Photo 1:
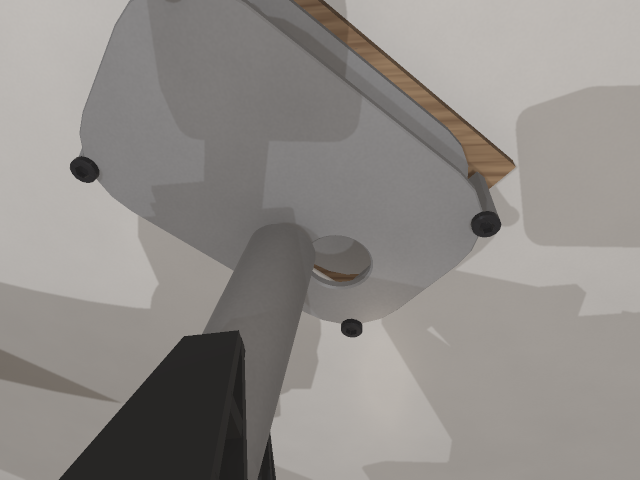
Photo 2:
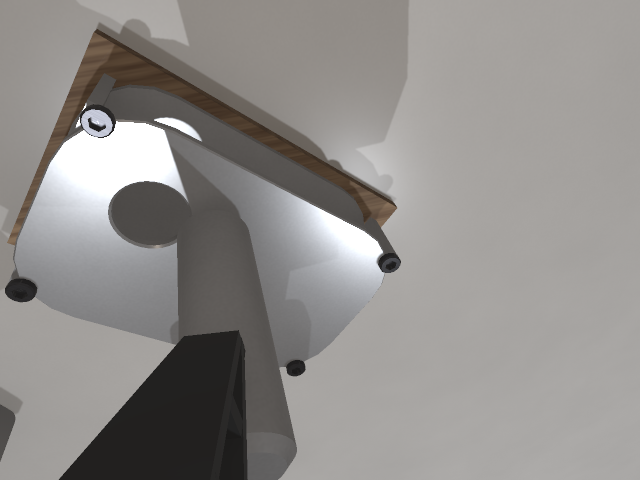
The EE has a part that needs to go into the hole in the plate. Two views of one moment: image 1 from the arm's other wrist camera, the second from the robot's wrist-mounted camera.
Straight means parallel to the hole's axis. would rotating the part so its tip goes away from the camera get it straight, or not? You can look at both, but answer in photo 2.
yes

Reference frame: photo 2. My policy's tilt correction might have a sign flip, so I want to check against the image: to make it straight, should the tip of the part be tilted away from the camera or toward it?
The tip should be tilted away from the camera.

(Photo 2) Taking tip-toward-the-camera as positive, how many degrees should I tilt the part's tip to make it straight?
-3 degrees

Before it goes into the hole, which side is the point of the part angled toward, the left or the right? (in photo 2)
It's angled toward the left.

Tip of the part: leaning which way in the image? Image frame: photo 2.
Left

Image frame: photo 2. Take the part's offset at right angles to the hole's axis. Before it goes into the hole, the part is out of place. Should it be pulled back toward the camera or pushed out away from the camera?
Pulled back

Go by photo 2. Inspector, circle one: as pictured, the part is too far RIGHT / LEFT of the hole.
Right
